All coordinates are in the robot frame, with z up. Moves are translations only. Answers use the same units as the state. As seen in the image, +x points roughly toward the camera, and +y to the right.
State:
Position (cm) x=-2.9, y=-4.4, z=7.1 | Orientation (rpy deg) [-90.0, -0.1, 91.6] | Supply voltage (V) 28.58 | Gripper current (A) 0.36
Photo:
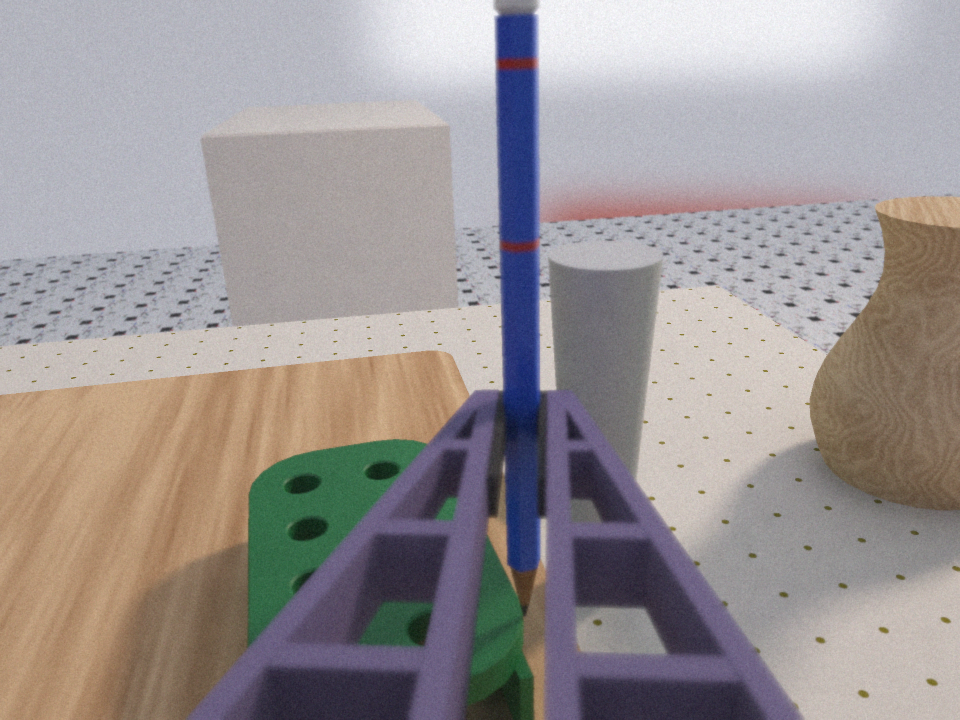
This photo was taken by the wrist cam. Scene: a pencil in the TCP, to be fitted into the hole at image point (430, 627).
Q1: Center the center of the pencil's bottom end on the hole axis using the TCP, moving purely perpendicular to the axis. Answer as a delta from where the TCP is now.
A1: x=0.5, y=-1.9, z=0.0
